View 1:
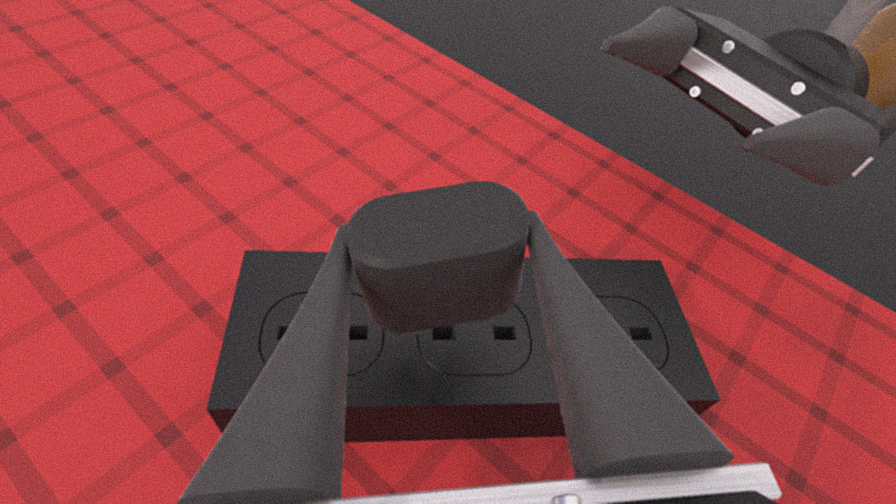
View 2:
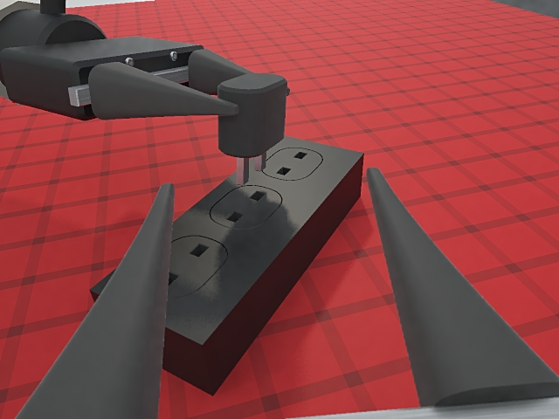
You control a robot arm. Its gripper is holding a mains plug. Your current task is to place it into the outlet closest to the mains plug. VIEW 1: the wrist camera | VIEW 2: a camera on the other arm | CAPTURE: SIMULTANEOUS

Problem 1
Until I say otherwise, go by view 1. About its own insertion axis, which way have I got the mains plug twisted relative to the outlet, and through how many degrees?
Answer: Counterclockwise, through 7 degrees.

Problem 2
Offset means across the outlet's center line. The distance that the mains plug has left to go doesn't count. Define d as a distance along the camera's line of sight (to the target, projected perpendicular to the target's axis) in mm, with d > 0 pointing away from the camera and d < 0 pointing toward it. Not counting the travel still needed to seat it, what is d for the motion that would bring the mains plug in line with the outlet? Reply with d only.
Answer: 6.9

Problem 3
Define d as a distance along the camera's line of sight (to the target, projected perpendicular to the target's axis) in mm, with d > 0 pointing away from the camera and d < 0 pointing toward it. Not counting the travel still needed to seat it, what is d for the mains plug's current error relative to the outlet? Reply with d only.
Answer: -6.9

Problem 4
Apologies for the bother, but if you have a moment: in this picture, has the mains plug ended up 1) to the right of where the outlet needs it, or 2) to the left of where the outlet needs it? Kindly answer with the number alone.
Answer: 2

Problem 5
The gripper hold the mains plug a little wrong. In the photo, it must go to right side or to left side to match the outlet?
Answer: Right side

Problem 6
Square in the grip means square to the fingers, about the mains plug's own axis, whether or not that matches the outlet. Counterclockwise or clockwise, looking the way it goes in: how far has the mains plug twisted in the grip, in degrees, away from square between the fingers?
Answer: counterclockwise, 7 degrees

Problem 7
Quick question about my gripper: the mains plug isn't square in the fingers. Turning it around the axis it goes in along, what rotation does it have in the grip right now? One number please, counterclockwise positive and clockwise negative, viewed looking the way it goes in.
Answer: 7°

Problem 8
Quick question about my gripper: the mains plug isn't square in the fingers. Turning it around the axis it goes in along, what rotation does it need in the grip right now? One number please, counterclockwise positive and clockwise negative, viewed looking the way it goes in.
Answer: -7°

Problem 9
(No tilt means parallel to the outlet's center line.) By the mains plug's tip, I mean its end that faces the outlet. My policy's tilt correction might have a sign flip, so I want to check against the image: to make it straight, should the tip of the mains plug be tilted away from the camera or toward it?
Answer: The tip should be tilted toward the camera.

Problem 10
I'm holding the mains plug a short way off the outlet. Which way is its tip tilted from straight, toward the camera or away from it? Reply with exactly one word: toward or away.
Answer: away

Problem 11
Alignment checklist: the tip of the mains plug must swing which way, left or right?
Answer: left
